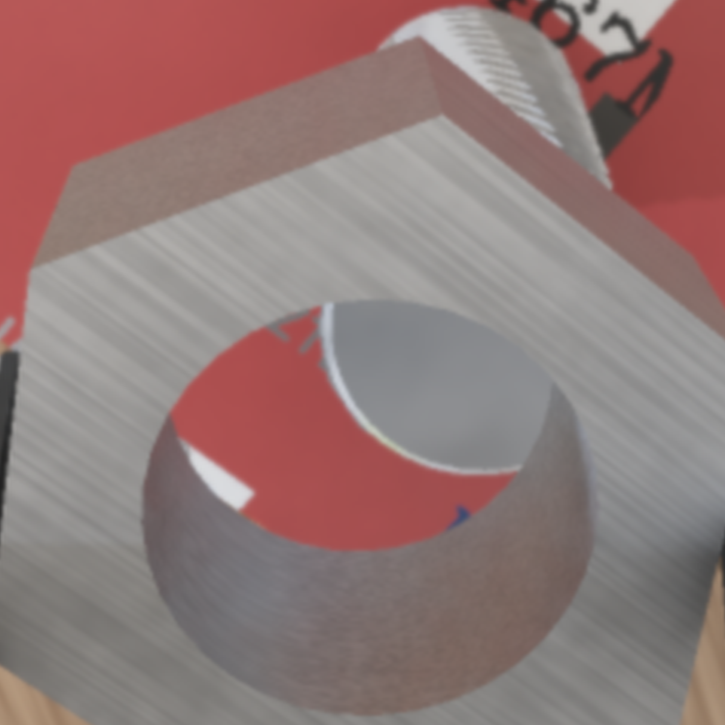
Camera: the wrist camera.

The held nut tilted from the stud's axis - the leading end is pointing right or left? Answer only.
left

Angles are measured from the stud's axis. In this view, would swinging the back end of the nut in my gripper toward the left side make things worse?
No

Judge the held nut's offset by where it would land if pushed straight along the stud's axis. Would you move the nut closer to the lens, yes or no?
No

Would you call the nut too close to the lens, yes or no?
Yes

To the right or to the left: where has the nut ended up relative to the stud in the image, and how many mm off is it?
To the left, 6.8 mm

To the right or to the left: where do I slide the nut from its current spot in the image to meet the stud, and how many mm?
To the right, 6.8 mm

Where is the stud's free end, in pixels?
(483, 331)

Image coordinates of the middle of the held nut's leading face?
(361, 376)

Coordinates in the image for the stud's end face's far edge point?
(481, 470)

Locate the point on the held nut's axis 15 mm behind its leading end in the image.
(370, 496)

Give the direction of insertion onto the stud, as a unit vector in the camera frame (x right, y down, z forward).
[-0.02, -0.33, 0.95]

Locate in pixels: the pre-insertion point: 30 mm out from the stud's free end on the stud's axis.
(500, 559)

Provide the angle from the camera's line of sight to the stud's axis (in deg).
20.2°

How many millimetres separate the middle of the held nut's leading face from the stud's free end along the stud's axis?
13.5 mm

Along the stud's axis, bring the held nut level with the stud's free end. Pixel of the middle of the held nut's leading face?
(368, 293)

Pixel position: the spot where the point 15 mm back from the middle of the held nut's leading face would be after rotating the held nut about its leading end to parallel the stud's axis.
(350, 497)
